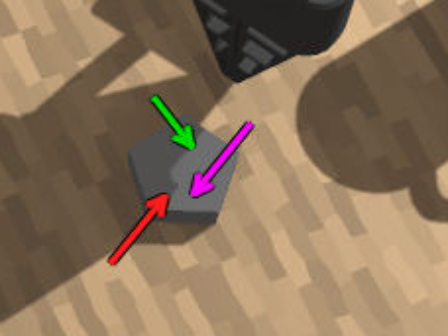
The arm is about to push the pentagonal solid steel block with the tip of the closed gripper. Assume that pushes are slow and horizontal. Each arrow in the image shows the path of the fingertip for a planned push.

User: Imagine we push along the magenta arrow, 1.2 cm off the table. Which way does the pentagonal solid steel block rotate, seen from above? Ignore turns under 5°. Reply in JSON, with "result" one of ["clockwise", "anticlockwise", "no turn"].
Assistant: {"result": "clockwise"}
